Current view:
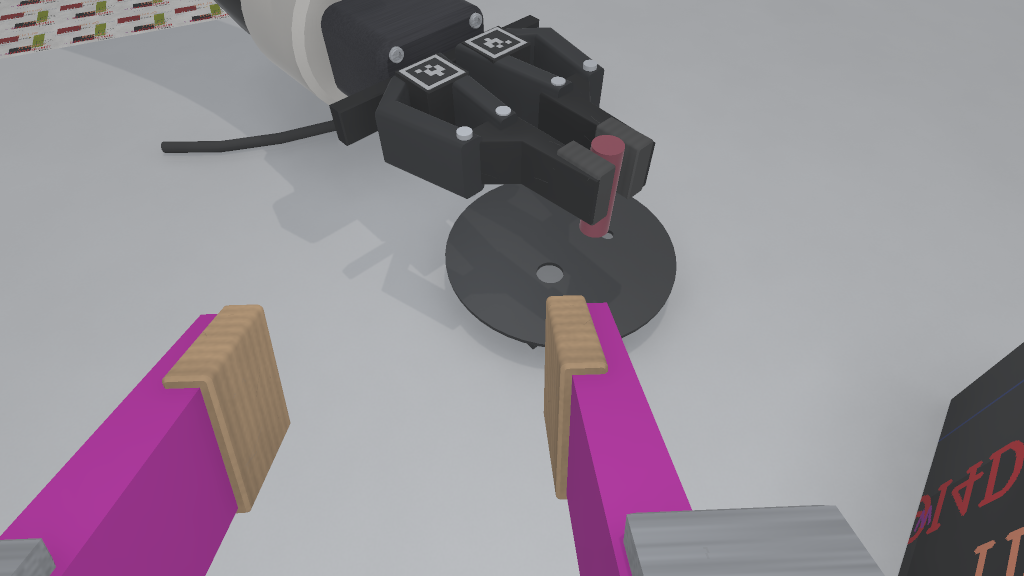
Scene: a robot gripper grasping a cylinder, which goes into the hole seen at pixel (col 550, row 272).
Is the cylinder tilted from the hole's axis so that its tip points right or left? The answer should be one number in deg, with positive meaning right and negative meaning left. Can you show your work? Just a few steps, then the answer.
Tip at [593, 227]
30 mm back along its center line: [607, 150]
If it were straight, that would be at [606, 151]
The difference has a component of 0.9 px right
At about 3.57 px/mm, that's 0.9 / 3.57 = 0.3 mm
Its top leans asin(0.3 / 30) = 1° that way, so its tip points left
=> -1
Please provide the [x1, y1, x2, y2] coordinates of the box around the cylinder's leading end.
[579, 217, 608, 237]
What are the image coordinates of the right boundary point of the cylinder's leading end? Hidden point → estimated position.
[608, 229]
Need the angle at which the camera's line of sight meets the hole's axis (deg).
41°
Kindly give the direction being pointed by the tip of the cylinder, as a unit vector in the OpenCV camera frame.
[-0.01, 0.64, 0.77]
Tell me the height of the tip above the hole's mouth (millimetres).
23.0 mm
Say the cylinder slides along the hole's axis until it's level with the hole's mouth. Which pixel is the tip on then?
[586, 273]
